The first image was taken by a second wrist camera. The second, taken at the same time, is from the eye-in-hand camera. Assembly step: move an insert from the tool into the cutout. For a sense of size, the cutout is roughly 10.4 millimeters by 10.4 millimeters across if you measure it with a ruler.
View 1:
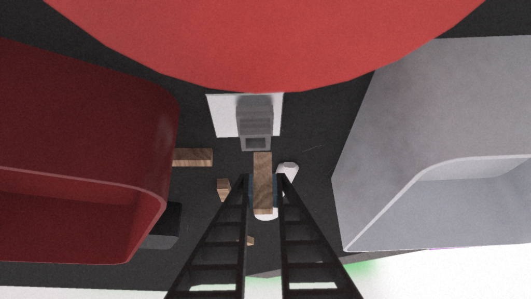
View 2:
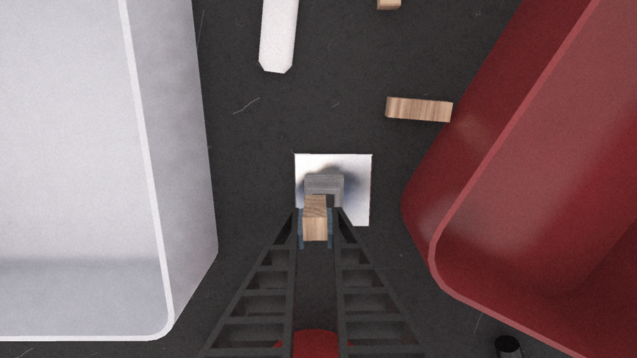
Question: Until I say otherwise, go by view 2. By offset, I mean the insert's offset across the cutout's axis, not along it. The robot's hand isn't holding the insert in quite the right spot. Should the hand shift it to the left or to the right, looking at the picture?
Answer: It should shift it to the right.

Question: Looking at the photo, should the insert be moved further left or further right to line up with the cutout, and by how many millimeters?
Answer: Further right, 4 mm

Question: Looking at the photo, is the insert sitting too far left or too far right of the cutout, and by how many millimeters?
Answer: Too far left, 4 mm

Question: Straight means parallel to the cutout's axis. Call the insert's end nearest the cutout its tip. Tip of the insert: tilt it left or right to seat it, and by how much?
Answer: Right by 2°

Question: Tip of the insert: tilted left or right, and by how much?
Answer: Left by 2°

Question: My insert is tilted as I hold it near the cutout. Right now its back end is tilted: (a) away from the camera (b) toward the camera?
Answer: b

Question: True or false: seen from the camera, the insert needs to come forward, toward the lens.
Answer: False

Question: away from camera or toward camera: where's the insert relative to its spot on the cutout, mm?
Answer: toward camera, 2 mm
